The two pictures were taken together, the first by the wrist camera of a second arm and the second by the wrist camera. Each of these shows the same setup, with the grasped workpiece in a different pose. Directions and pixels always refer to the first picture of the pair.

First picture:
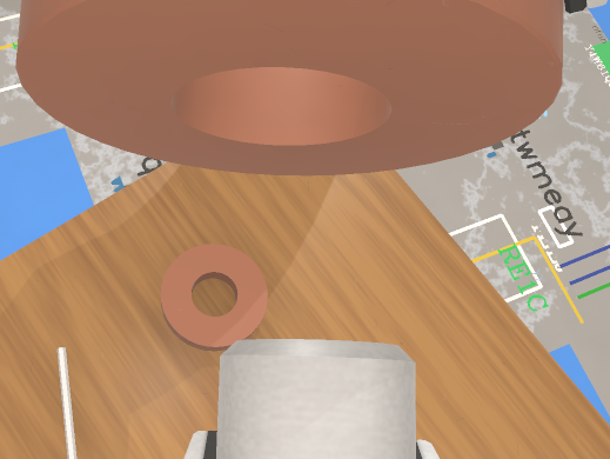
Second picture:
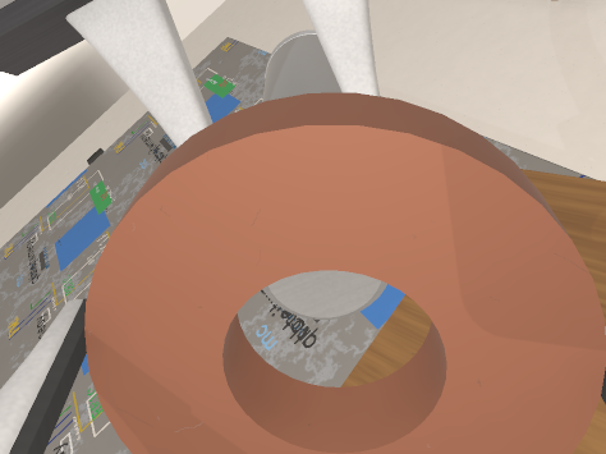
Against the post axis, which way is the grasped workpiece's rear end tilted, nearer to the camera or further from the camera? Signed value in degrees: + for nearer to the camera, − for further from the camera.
4
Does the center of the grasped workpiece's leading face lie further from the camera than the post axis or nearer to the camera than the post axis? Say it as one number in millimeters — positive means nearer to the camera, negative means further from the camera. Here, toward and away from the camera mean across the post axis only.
11
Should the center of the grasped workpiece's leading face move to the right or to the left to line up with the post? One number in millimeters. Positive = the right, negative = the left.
5
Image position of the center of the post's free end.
[315, 344]
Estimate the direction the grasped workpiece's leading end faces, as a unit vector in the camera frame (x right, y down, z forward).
[-0.06, 1.00, -0.08]

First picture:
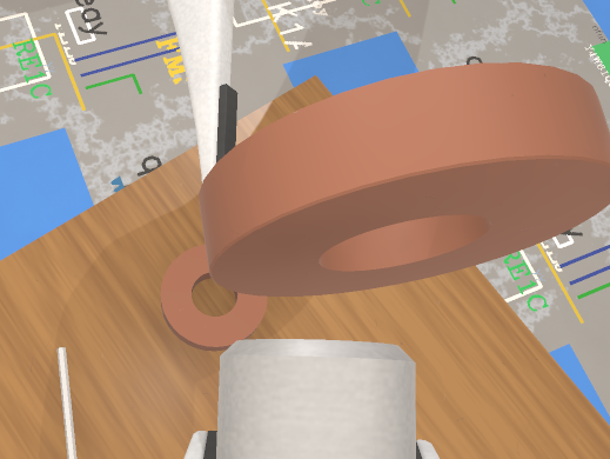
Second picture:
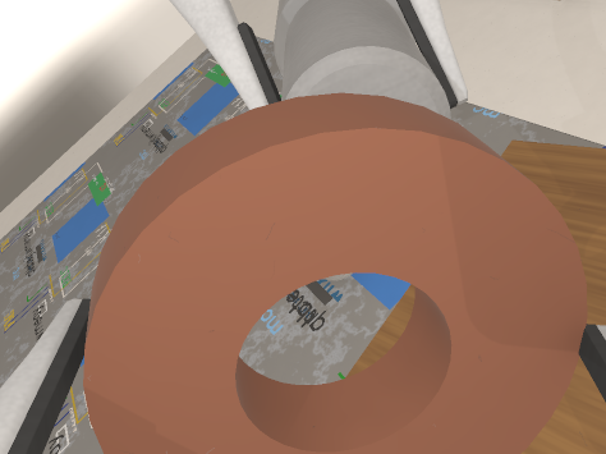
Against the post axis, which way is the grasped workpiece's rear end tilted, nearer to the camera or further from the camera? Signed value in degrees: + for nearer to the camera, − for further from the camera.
-3
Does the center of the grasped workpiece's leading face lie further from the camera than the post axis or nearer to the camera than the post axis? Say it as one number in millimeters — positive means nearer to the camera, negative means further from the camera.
-16
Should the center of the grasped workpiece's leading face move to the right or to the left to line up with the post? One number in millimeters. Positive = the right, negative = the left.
-12
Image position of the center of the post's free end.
[315, 344]
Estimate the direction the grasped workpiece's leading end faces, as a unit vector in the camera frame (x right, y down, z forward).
[0.15, 0.96, -0.24]
